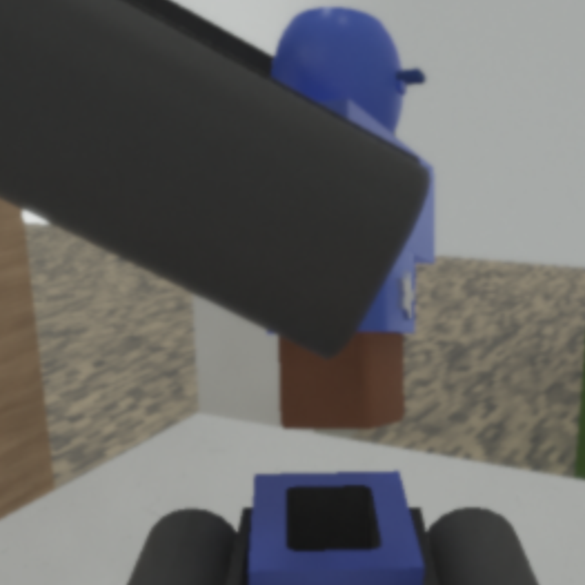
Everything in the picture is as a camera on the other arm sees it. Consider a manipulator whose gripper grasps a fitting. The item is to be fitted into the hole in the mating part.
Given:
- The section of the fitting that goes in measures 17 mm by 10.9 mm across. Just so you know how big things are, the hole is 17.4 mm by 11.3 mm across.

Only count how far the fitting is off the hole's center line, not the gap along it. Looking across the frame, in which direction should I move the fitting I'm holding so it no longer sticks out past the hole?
To the left.

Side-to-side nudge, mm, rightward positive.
-1.7 mm

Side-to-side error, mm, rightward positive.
1.7 mm

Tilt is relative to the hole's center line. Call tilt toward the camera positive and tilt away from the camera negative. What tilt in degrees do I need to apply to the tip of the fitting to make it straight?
-19°

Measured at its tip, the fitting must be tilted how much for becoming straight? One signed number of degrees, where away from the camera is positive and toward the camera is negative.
+19°
